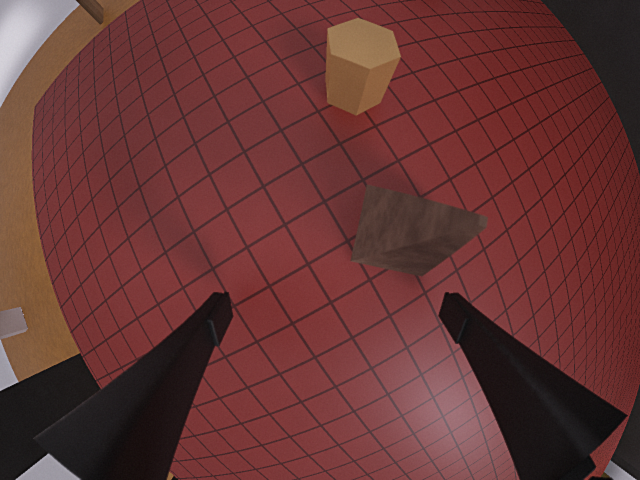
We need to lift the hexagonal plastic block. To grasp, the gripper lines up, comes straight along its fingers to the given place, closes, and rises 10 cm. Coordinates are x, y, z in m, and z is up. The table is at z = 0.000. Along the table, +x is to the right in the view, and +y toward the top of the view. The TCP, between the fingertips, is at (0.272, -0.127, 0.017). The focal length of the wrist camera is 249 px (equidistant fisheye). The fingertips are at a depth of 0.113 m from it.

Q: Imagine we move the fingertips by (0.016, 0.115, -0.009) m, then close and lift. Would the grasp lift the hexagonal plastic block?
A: Yes

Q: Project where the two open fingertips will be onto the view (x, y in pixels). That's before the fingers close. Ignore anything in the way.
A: (272, 91) and (446, 103)

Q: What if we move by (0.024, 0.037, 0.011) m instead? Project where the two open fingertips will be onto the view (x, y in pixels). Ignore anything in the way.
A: (274, 226) and (493, 231)

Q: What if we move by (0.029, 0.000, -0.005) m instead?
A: (291, 303) and (479, 297)

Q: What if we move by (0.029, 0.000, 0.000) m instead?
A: (291, 306) and (485, 299)
